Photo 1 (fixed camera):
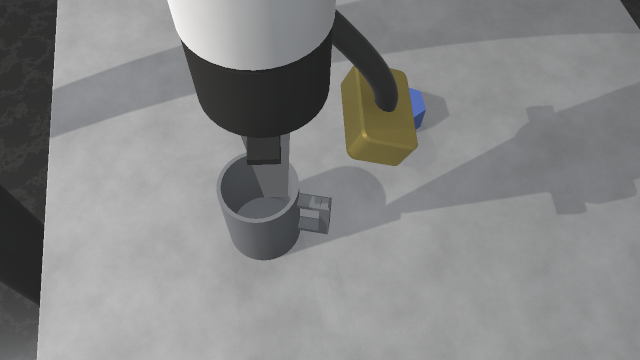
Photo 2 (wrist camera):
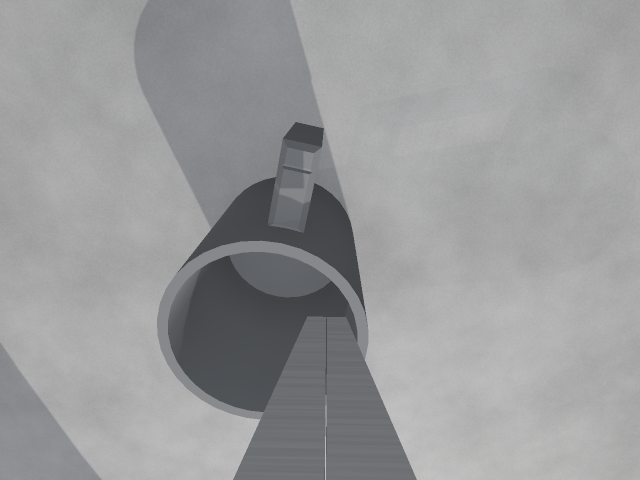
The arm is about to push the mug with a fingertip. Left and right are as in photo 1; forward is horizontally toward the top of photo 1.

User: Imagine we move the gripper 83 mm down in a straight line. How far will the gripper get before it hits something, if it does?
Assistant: About 25 mm
